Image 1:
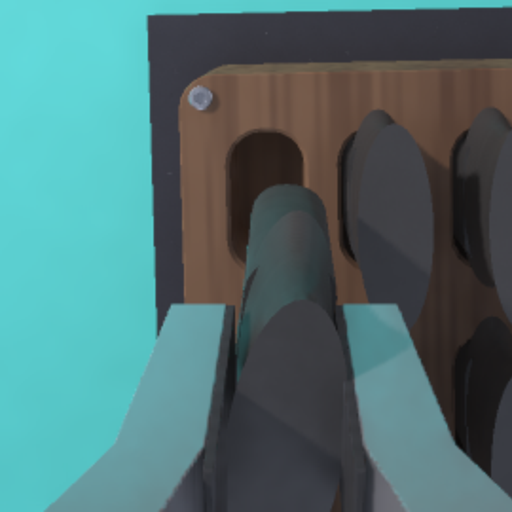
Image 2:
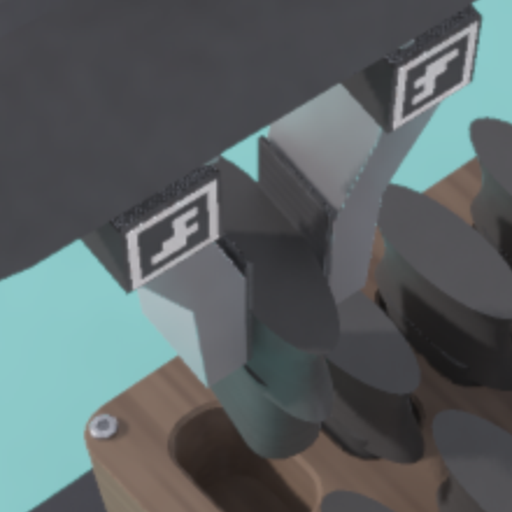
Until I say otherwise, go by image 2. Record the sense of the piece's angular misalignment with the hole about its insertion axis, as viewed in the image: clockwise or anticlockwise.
clockwise
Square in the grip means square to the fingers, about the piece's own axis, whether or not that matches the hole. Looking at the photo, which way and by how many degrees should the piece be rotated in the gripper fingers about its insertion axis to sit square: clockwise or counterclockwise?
counterclockwise, 7°
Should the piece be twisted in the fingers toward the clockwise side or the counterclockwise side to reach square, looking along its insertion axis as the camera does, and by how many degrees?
the counterclockwise side, 7 degrees
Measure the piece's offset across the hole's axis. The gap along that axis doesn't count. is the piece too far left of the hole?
no
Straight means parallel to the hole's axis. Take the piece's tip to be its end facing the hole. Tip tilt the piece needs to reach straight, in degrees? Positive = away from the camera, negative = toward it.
-9°
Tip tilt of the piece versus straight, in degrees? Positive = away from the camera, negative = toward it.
+9°
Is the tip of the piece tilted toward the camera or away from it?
away
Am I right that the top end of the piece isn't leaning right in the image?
No
